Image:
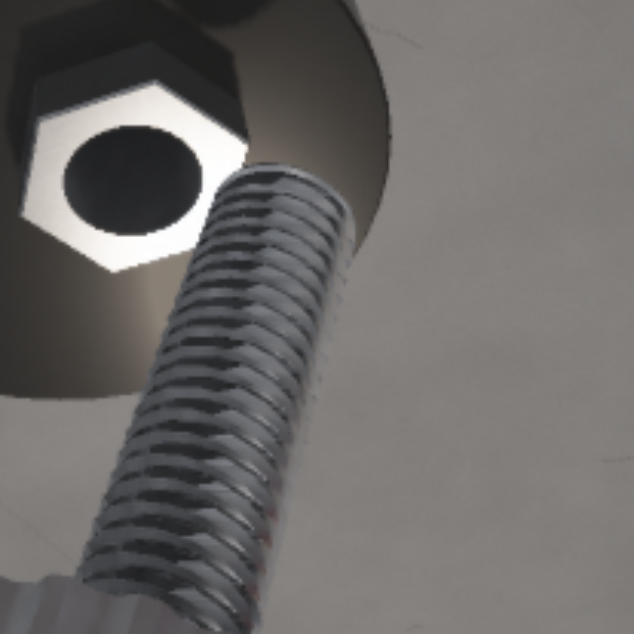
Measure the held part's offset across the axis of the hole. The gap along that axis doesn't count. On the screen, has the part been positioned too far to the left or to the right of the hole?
It has been positioned too far to the right.
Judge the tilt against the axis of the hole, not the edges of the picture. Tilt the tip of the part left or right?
Left
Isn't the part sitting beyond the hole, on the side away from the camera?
No
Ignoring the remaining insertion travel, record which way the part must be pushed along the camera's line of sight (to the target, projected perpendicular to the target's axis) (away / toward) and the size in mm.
Away, 1.9 mm
